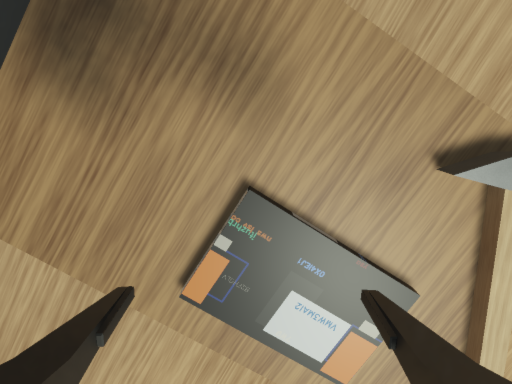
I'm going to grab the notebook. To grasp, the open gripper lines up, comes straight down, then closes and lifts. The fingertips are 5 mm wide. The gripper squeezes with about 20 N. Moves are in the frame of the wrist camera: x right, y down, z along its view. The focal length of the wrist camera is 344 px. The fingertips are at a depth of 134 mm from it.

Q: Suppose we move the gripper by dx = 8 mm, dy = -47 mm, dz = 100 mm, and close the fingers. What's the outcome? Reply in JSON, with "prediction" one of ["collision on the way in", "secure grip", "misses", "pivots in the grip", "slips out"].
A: {"prediction": "misses"}
